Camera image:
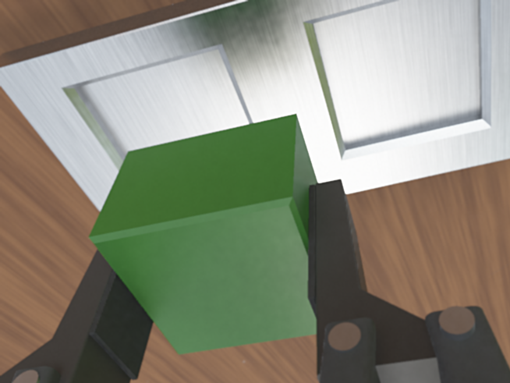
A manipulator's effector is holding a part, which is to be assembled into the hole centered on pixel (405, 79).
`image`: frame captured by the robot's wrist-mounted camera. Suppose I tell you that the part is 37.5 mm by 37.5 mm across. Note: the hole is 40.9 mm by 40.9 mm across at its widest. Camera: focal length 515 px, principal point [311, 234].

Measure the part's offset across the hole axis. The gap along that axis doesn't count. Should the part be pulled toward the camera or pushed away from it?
pulled
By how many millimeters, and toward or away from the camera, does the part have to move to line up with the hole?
4.4 mm toward the camera.
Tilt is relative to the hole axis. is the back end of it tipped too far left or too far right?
left
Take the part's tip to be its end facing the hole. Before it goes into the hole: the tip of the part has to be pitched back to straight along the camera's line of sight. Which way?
Toward the lens
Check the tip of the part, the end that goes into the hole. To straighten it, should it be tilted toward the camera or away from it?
Toward the camera
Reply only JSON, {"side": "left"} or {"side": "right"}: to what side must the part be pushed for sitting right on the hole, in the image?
{"side": "right"}
